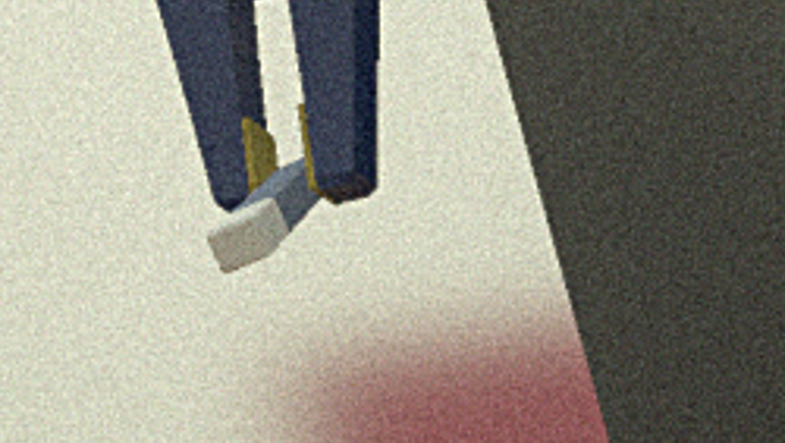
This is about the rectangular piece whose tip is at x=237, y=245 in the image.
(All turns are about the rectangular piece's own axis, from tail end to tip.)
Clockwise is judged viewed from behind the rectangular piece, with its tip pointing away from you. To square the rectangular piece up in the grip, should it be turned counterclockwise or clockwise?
counterclockwise
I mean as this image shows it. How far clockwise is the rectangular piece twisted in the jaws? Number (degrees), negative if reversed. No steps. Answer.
-8
